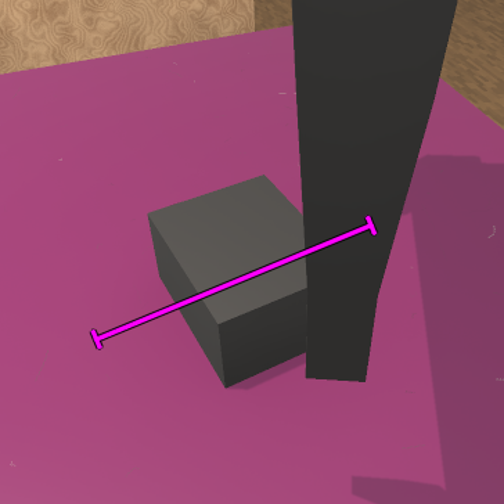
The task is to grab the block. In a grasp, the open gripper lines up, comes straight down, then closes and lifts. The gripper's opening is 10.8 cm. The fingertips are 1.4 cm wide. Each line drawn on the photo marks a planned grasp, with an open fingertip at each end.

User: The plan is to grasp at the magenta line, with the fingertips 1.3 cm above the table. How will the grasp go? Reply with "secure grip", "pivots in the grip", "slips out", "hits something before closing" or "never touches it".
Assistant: secure grip
